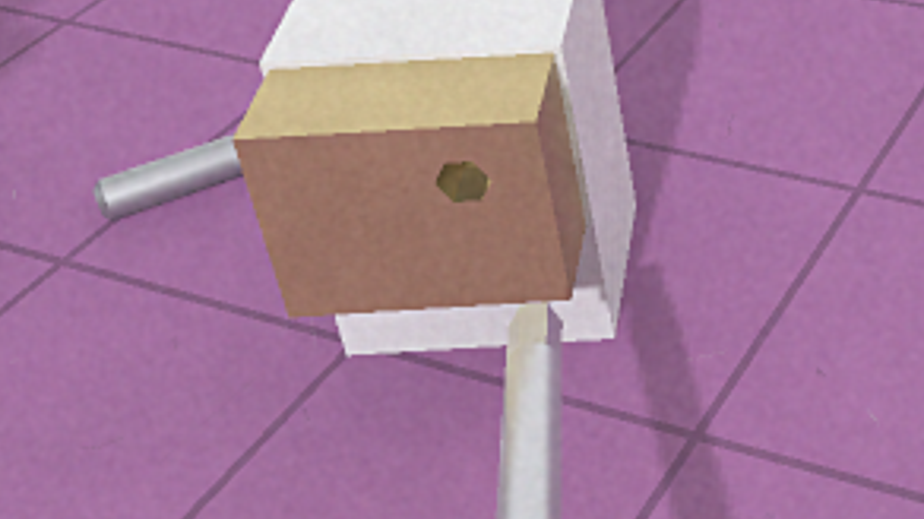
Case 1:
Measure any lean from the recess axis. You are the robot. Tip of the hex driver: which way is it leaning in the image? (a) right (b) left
b
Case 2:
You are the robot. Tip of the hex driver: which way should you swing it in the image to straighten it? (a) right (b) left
a
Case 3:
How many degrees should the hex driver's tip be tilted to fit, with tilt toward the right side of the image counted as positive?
5°
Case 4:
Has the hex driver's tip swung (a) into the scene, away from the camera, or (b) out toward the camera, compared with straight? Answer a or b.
a
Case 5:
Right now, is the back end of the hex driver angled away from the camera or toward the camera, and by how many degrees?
Toward the camera, 14 degrees
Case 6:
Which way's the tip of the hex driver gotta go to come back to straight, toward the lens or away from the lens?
Toward
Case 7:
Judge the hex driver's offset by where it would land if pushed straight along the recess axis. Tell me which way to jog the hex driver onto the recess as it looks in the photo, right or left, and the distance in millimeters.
Left, 12.6 millimeters
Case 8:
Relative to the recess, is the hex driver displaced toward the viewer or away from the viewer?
Away from the viewer
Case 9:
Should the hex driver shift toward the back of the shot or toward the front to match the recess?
Toward the front
